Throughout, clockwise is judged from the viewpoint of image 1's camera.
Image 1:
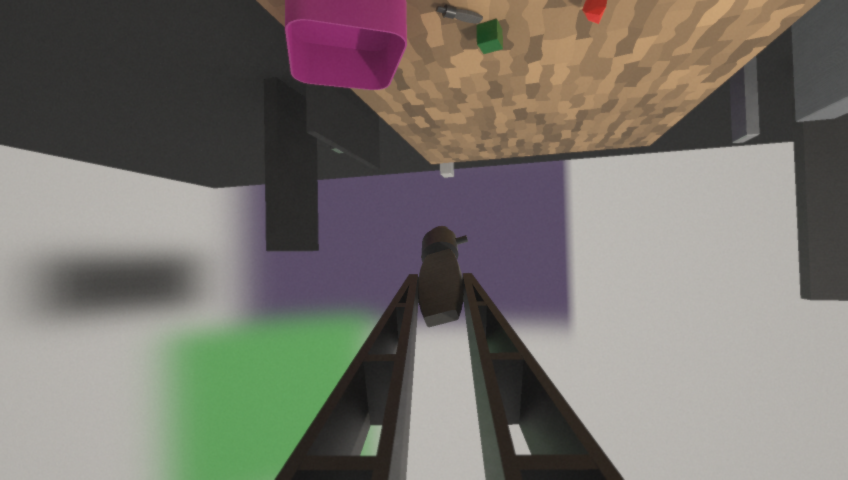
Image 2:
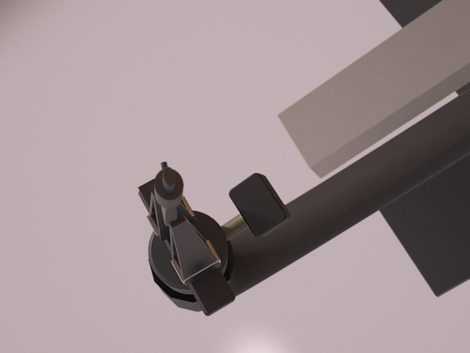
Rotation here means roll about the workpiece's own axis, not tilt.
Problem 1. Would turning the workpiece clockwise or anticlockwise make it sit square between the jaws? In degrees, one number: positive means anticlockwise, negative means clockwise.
-17
